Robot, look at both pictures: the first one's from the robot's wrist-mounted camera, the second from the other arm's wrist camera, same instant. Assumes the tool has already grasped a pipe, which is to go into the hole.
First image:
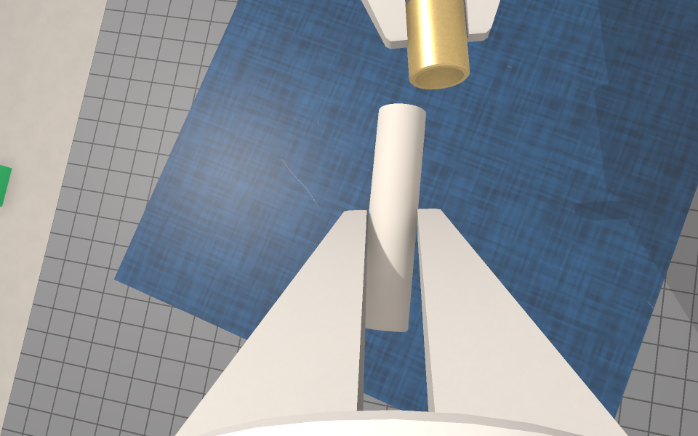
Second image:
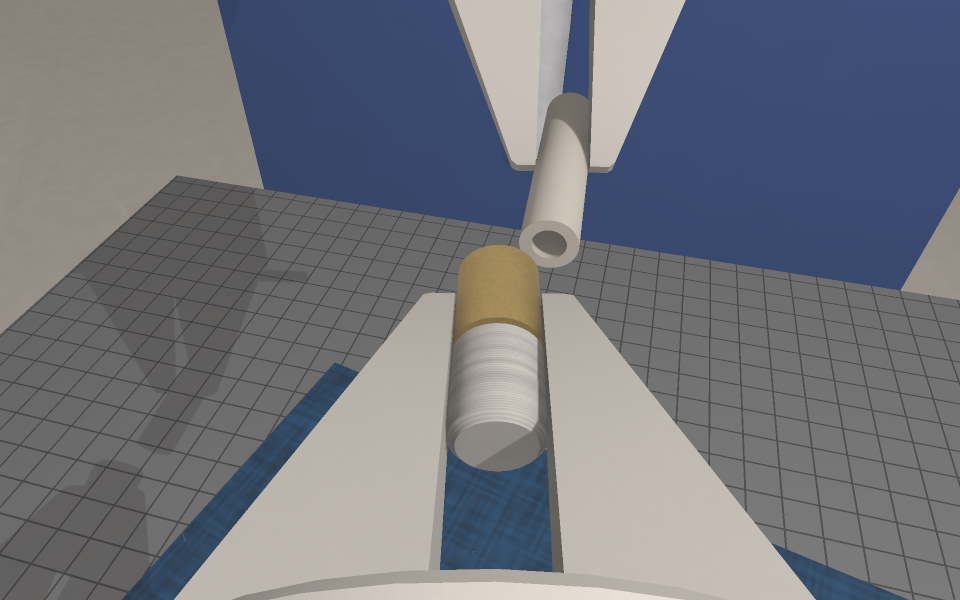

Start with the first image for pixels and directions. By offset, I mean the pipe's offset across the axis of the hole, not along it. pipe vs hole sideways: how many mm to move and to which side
10 mm, right

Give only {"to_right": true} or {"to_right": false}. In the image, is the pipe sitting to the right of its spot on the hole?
{"to_right": false}

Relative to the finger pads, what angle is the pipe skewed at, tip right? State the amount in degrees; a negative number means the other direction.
6

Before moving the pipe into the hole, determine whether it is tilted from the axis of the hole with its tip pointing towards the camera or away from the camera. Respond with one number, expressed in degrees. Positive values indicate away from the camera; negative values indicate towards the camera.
2

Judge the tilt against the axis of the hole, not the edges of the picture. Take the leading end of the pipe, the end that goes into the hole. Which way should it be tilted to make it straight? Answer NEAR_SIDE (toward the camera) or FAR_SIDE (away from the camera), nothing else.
NEAR_SIDE
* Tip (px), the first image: (402, 112)
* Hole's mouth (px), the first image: (439, 78)
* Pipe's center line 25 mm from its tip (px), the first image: (393, 207)
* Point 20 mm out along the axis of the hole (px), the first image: (445, 152)
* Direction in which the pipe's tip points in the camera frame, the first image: [0.10, -0.99, 0.14]
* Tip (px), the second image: (548, 244)
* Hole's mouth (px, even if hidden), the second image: (498, 275)
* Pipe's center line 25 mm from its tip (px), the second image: (560, 176)
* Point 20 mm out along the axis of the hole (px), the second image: (498, 214)
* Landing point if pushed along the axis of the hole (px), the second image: (551, 272)
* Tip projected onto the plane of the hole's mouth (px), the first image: (400, 80)
